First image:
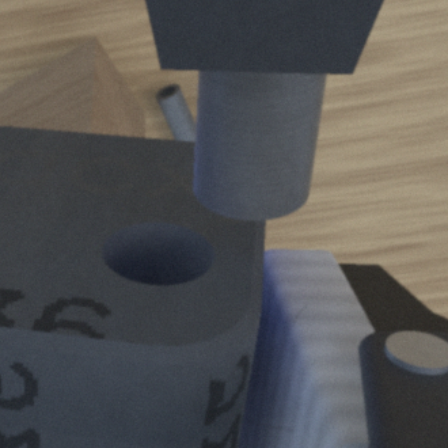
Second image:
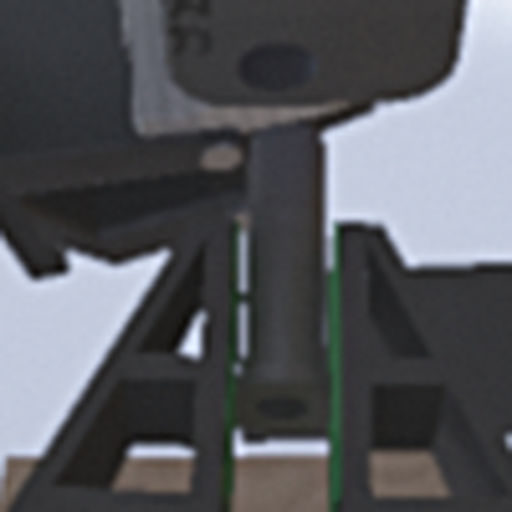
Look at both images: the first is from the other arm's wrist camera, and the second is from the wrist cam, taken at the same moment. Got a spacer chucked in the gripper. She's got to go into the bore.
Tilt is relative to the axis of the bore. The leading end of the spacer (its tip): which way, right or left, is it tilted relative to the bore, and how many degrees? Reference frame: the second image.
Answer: Right, 3°
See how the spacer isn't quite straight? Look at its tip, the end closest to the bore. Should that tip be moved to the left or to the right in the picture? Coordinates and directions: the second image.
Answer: Left
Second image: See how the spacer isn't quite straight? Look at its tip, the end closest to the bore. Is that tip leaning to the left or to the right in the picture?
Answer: Right
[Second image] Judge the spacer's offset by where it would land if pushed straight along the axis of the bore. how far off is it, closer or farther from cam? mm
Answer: farther, 6.2 mm
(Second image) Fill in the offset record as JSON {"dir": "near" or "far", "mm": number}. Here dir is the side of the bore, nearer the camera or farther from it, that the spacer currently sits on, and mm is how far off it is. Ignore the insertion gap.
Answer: {"dir": "far", "mm": 6.2}
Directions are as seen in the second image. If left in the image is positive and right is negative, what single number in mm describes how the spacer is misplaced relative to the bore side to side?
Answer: -0.7 mm
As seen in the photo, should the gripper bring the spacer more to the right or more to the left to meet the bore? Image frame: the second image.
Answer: It should bring it more to the left.
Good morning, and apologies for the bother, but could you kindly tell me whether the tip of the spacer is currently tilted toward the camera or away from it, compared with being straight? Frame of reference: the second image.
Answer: Away
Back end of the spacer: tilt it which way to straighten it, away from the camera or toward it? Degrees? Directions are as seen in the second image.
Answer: Away from the camera, 3°
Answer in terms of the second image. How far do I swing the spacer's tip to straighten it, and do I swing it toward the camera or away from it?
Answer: 3°, toward the camera
